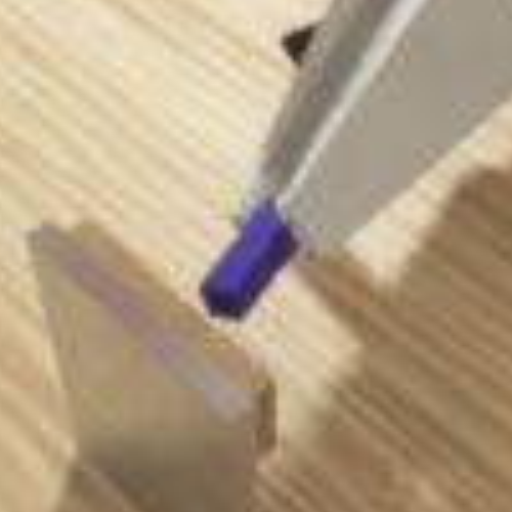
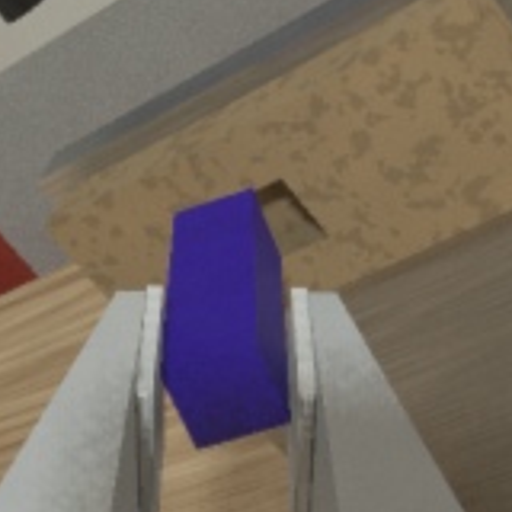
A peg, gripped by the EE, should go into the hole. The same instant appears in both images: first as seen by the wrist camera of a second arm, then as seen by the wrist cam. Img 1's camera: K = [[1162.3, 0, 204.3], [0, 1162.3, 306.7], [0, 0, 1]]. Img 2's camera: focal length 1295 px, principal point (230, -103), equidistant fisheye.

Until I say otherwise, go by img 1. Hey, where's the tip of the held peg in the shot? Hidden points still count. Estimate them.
(219, 304)
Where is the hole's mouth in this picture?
(191, 340)
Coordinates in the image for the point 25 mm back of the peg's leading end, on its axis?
(275, 232)
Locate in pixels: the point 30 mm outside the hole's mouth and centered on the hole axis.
(290, 270)
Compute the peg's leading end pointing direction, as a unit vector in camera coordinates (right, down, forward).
[-0.52, 0.67, -0.53]
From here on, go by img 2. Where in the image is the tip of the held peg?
(227, 234)
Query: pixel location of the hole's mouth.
(273, 222)
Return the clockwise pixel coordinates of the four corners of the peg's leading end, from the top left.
(174, 213), (252, 187), (280, 255), (204, 280)
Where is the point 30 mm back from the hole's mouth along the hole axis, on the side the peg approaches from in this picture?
(206, 400)
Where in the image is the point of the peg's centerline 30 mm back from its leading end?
(226, 388)
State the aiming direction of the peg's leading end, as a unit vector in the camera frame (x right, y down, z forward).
[0.00, -0.23, 0.97]
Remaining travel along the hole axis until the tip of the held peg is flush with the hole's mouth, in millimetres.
8.5 mm
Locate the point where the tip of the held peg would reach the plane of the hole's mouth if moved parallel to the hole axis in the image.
(245, 190)
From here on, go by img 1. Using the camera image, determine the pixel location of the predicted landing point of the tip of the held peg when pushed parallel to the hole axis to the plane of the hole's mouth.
(190, 325)
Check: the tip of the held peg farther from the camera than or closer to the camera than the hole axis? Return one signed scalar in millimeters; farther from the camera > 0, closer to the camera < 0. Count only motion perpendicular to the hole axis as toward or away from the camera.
-4.5
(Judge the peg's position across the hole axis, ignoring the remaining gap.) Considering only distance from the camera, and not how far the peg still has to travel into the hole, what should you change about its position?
Move it farther from the camera
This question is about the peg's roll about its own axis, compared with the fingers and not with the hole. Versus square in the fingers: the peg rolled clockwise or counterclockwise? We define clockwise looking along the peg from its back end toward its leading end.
Counterclockwise
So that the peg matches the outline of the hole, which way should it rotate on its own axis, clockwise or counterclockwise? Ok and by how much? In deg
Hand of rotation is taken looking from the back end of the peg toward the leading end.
Counterclockwise, 16°
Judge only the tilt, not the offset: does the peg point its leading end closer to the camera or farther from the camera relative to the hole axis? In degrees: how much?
Closer, 10°
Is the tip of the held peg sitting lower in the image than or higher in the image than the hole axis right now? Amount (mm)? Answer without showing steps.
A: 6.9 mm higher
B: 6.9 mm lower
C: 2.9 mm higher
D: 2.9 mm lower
C
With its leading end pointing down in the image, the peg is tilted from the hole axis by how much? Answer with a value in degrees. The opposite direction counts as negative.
15
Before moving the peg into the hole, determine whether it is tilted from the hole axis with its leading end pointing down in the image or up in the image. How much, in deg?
Down, 15°
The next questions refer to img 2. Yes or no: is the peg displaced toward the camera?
Yes
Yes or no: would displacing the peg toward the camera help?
No
